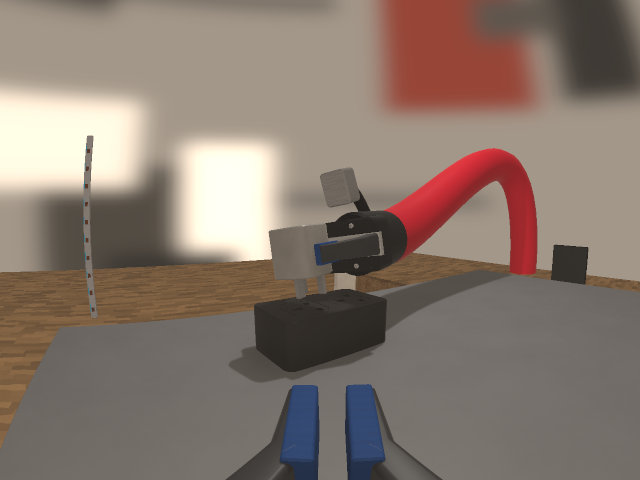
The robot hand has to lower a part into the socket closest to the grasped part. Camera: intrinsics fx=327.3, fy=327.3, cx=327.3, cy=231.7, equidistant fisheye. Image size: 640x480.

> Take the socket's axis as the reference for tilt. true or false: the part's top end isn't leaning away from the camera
false

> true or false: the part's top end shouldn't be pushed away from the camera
true

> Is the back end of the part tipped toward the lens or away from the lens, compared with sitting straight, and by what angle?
Away from the lens, 4°

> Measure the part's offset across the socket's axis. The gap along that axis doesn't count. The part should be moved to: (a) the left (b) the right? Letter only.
a

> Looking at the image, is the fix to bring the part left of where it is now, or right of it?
The fix is to bring it left.

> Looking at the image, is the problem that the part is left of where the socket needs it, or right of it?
It's right of it.

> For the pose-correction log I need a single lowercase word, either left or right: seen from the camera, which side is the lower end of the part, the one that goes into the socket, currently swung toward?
right
